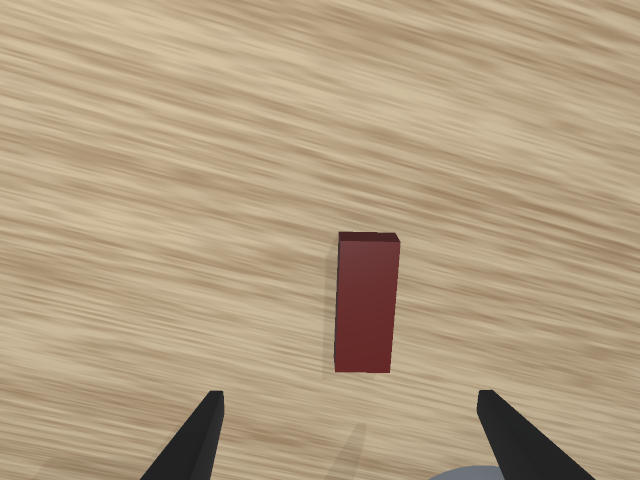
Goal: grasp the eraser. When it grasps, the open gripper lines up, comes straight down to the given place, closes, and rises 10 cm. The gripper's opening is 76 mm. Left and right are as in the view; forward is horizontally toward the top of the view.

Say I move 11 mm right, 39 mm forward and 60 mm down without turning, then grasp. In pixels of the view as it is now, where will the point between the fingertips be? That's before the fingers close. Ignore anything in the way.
(369, 221)

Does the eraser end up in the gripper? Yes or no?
No
